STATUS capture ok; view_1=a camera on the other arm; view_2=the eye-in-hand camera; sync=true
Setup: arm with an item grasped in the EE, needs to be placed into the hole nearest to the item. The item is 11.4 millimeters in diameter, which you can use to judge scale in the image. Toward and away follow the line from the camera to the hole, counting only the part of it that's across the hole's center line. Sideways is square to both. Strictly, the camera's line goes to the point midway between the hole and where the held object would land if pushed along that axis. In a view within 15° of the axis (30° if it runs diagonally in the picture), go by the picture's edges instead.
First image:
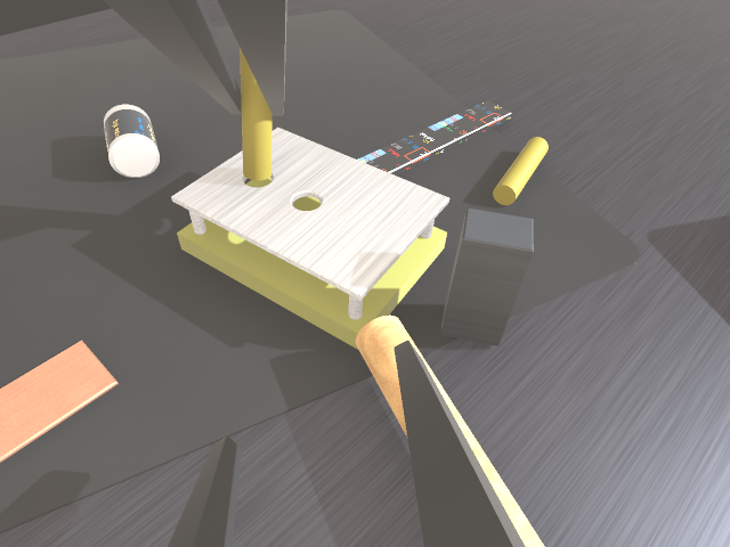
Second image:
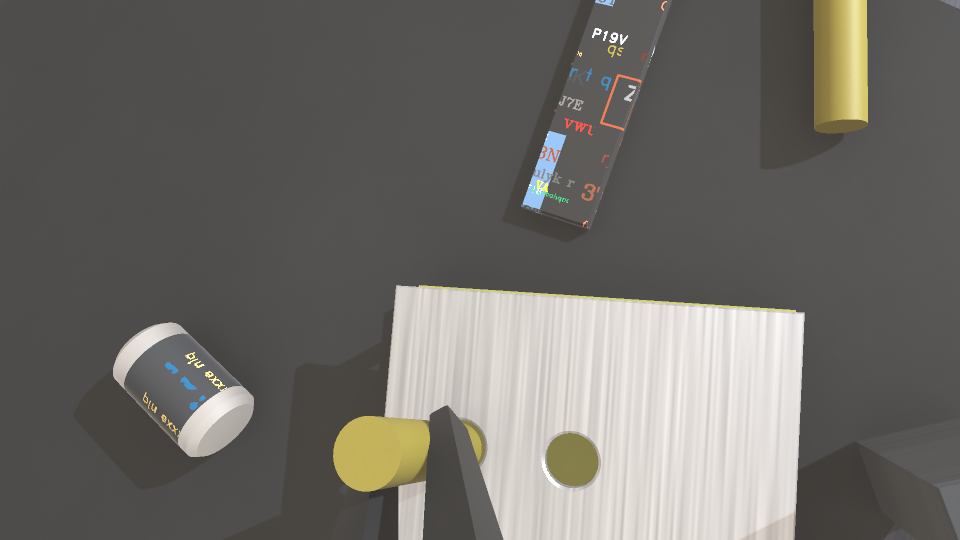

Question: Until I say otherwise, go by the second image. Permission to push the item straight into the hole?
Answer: No. Tilt the item's tail end 6 degrees down in the image and 5 degrees farther from the camera, pivoting on its tip. Then slide it straight in.
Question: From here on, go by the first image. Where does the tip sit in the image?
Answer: (257, 173)
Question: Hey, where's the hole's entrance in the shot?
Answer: (258, 177)
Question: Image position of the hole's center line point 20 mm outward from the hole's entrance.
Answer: (252, 135)
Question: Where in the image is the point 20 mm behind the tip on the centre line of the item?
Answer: (256, 127)
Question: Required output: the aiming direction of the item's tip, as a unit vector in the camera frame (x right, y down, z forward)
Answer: [-0.12, 0.76, 0.64]
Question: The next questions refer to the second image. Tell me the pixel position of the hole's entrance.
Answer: (460, 446)
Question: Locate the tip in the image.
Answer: (457, 448)
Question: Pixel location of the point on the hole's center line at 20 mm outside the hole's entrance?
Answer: (430, 461)
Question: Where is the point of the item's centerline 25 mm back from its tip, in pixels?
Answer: (421, 450)
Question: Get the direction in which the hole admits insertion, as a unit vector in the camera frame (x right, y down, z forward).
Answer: [0.27, 0.09, 0.96]
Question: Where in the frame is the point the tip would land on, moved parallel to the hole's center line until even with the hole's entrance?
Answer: (460, 446)
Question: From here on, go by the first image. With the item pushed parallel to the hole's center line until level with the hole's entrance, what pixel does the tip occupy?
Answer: (257, 178)
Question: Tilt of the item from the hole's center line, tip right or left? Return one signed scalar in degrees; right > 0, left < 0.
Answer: -6
